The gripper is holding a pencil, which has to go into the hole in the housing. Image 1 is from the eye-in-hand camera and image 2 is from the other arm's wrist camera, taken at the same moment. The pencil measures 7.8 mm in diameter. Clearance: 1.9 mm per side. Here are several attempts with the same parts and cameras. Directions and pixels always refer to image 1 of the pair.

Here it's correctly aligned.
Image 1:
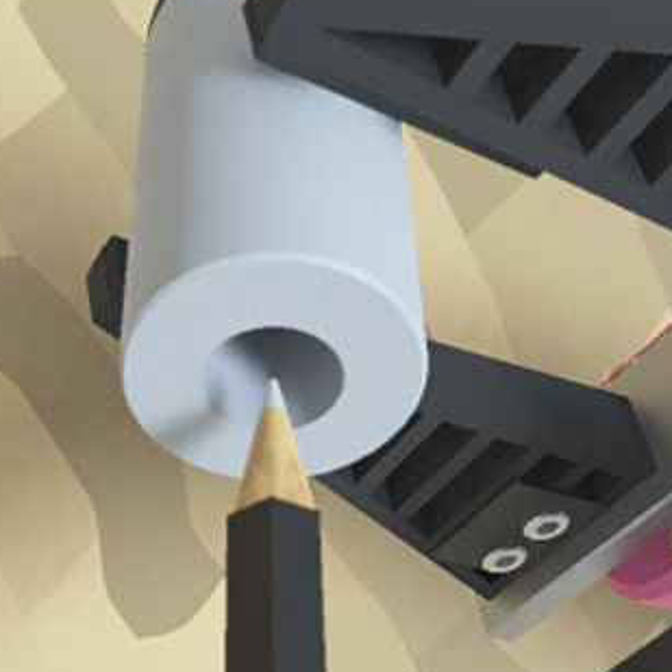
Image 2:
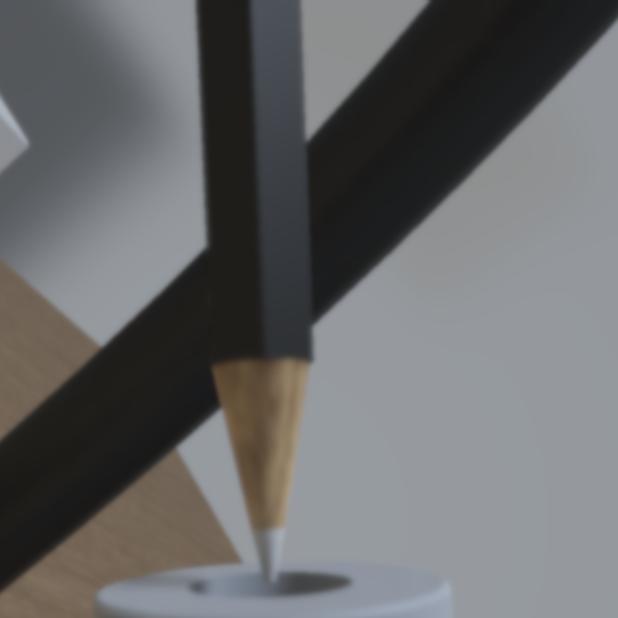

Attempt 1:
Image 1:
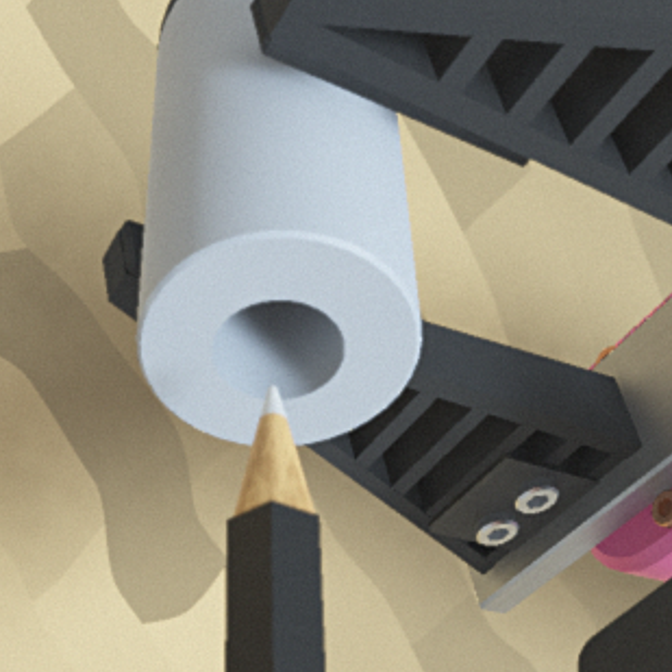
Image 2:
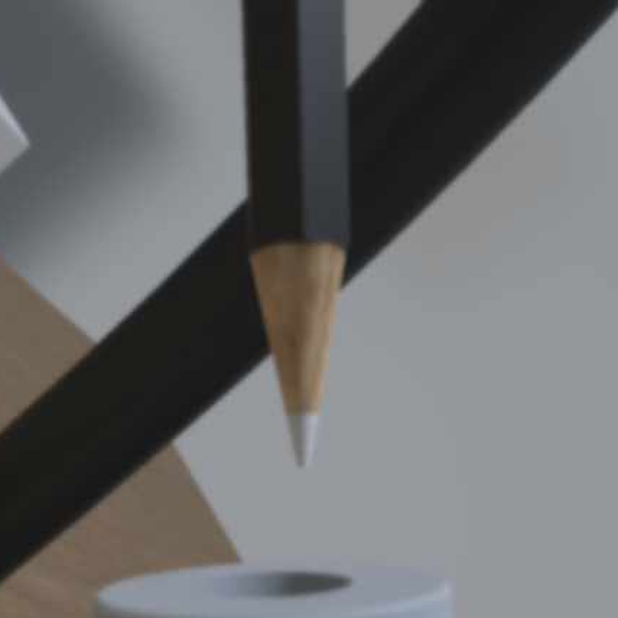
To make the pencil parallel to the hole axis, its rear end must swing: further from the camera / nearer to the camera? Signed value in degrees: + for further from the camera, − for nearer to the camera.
0.8
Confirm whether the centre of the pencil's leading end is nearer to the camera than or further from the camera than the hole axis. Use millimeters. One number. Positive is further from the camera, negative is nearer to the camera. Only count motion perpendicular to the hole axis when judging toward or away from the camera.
-4
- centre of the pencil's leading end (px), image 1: [272, 389]
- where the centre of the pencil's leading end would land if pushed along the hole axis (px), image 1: [271, 320]

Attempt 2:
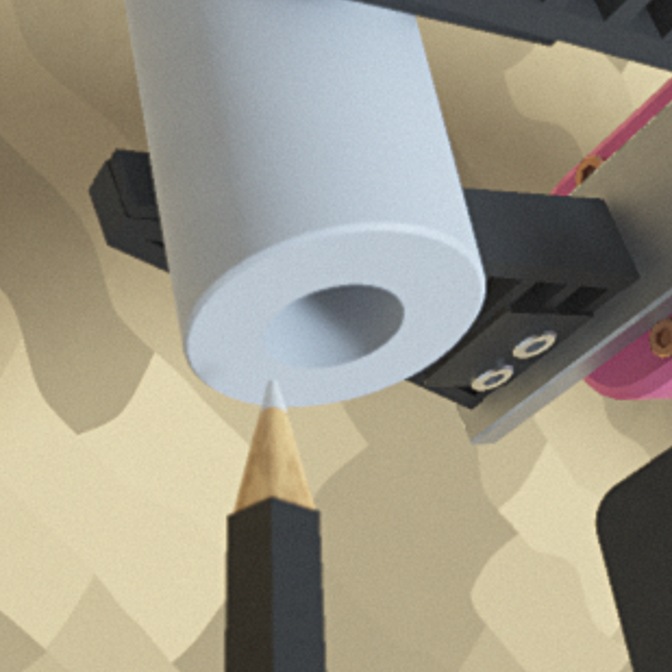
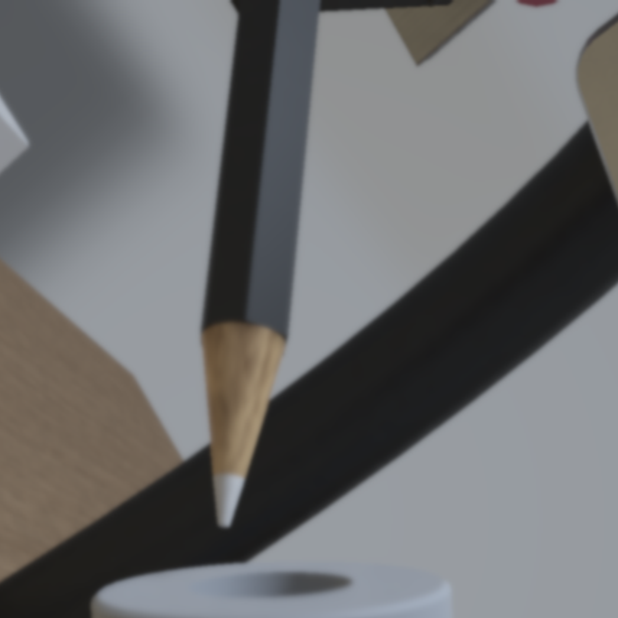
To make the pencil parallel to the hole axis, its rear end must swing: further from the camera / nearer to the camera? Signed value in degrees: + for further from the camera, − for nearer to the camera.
15.8
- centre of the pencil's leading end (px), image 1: [272, 383]
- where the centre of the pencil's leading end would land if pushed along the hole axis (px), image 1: [264, 342]

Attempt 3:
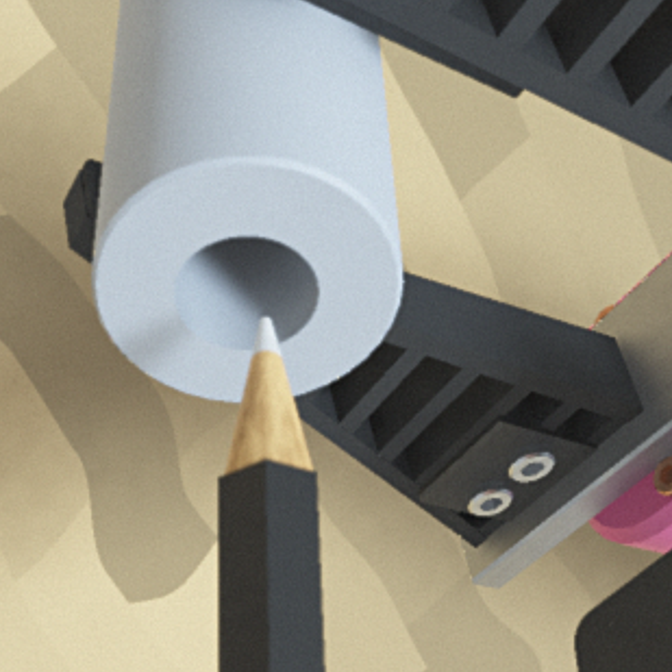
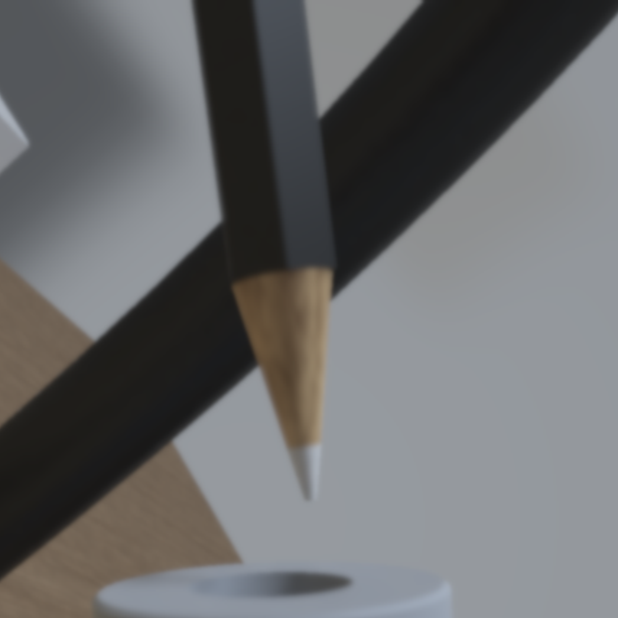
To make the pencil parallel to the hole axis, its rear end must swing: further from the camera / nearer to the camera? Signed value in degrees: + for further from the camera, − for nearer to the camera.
-6.7
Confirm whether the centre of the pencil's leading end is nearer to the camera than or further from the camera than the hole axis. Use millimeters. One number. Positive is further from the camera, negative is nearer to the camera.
-3
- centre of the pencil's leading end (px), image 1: [265, 320]
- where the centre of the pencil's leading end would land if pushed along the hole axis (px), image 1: [264, 268]

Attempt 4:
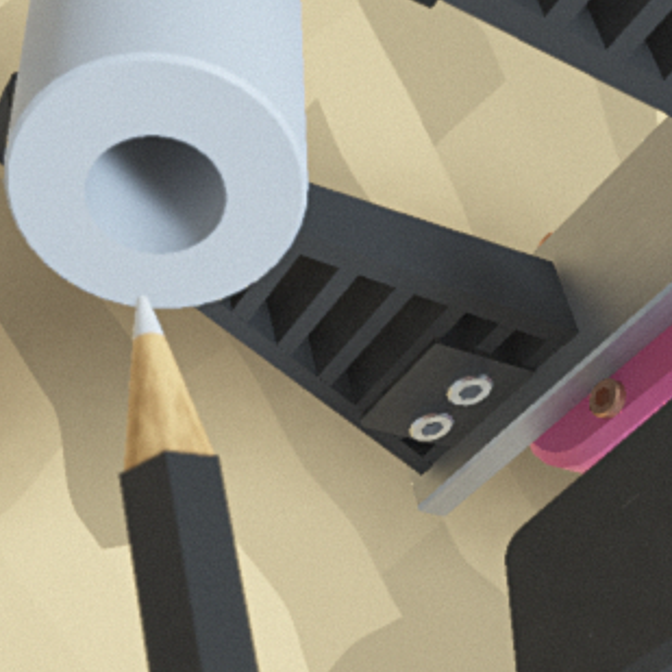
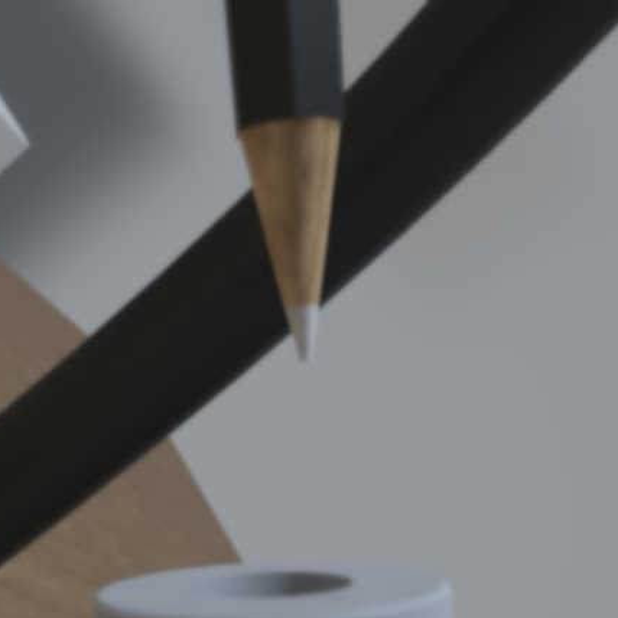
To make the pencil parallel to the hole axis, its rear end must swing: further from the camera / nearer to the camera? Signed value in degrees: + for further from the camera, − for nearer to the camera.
-7.6
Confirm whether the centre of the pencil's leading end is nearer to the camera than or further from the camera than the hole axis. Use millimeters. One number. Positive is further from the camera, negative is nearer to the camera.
-4
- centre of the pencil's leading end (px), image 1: [141, 299]
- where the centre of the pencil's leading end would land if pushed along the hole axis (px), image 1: [150, 158]

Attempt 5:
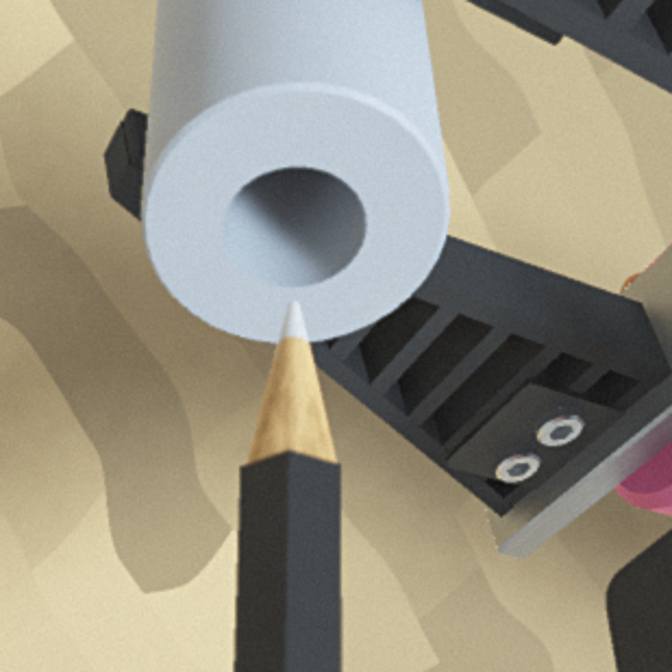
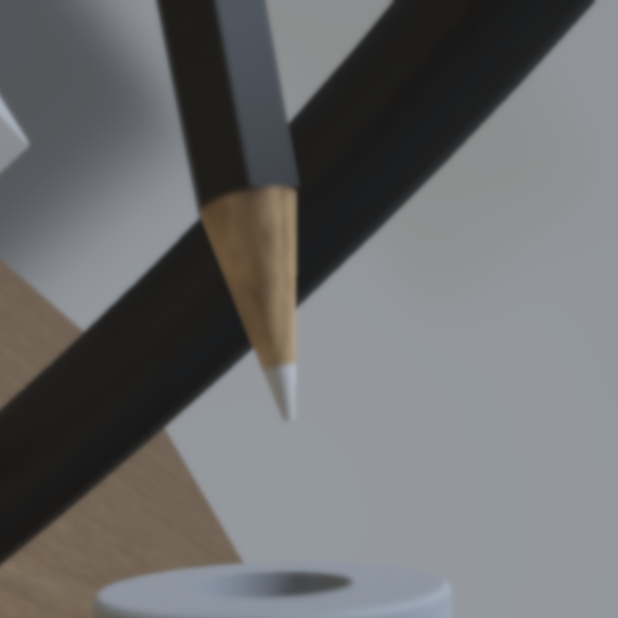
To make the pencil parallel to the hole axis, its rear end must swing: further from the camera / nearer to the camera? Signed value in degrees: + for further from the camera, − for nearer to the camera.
-9.2
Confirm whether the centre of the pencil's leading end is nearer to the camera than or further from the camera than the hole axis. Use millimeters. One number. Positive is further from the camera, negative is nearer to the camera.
-2
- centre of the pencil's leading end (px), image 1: [293, 304]
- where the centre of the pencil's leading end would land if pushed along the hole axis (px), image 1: [290, 205]
